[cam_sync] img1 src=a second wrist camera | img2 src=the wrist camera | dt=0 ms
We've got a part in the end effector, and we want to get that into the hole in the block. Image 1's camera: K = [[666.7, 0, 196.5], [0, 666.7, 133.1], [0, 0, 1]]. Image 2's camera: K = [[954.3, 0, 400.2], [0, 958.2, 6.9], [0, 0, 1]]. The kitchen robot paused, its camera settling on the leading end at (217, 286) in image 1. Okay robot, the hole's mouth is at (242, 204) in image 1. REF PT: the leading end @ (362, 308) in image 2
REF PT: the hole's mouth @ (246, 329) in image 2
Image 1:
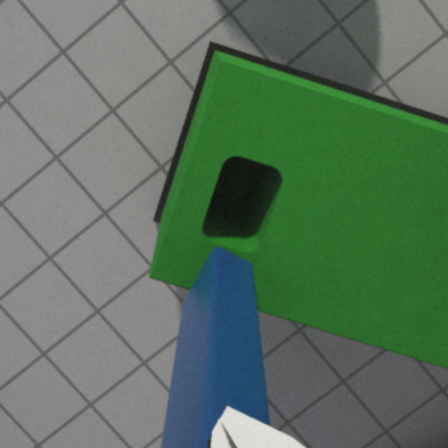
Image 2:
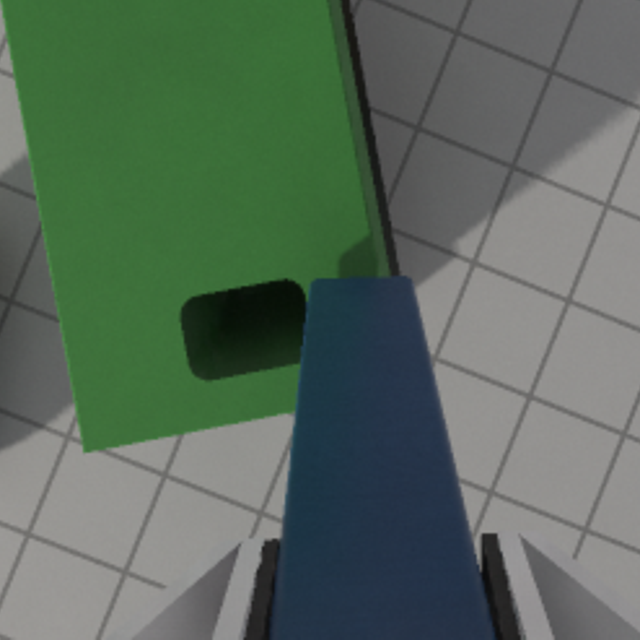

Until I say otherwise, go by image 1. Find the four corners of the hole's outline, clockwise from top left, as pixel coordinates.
(226, 152), (286, 171), (257, 256), (198, 237)
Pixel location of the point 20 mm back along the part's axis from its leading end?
(216, 331)
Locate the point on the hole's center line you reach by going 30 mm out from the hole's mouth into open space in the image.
(253, 253)
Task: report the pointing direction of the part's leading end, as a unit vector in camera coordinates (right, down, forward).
[0.04, -0.17, 0.98]
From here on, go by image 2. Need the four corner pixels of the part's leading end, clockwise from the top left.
(309, 278), (413, 275), (414, 338), (309, 342)
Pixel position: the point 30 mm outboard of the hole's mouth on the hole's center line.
(213, 415)
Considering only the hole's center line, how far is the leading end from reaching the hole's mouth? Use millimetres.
1.9 mm
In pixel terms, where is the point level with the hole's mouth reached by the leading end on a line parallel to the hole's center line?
(362, 304)
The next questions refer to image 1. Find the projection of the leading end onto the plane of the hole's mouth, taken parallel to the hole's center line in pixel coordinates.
(217, 283)
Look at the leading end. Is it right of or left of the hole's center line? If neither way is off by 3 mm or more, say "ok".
left
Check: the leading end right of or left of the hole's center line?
left
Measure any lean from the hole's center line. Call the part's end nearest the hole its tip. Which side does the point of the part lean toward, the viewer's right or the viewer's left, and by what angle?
The viewer's right, 2°
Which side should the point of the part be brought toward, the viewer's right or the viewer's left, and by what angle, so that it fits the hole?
The viewer's left, 2°
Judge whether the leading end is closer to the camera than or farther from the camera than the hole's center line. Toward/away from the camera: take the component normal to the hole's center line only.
farther
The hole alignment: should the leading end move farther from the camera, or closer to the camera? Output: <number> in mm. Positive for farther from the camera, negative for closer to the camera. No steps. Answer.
-16.0
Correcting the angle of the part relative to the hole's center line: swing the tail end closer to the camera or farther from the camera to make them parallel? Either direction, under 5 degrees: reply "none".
none
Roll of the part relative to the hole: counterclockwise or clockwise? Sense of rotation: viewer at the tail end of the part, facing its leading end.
clockwise
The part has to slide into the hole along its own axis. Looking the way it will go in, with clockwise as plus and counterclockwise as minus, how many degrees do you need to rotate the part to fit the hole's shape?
-10°
